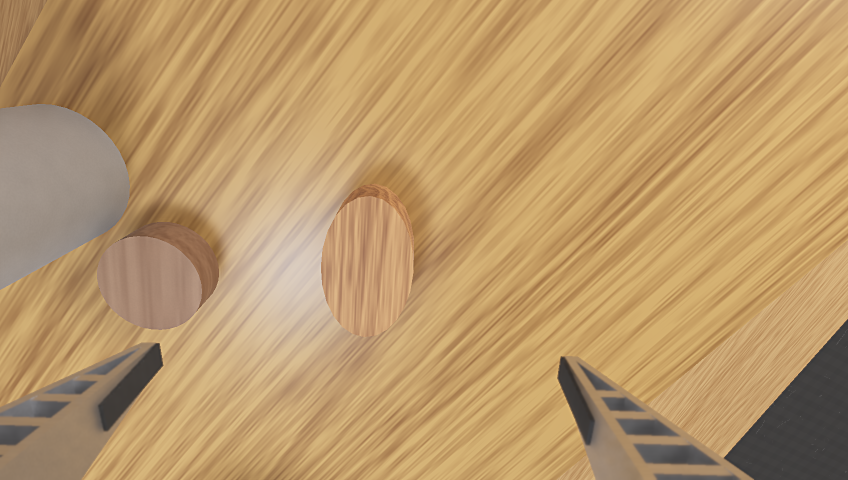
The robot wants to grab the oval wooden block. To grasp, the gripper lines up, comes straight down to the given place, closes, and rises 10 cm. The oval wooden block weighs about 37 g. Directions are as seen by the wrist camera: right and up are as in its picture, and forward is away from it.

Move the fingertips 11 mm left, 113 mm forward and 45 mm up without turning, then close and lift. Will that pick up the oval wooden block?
No

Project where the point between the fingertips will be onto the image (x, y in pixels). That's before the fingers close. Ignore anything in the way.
[369, 195]

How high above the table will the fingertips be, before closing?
33 mm

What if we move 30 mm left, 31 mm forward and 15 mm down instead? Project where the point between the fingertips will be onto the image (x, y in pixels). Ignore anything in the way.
[266, 387]

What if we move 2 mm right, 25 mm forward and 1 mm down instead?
[382, 339]

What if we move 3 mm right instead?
[377, 360]

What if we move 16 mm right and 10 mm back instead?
[438, 373]

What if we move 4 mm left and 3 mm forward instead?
[345, 357]

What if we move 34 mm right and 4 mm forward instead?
[521, 356]
